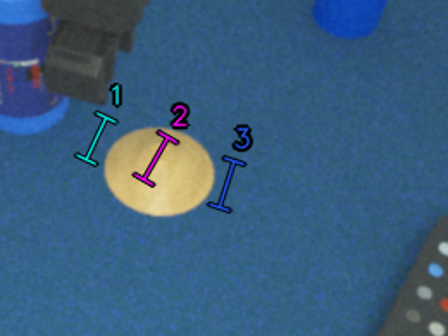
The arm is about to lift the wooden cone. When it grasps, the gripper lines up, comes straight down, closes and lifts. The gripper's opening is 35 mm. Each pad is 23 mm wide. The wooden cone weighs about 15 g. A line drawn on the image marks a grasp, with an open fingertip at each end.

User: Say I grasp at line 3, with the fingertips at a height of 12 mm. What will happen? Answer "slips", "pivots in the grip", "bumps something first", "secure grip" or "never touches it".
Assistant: never touches it
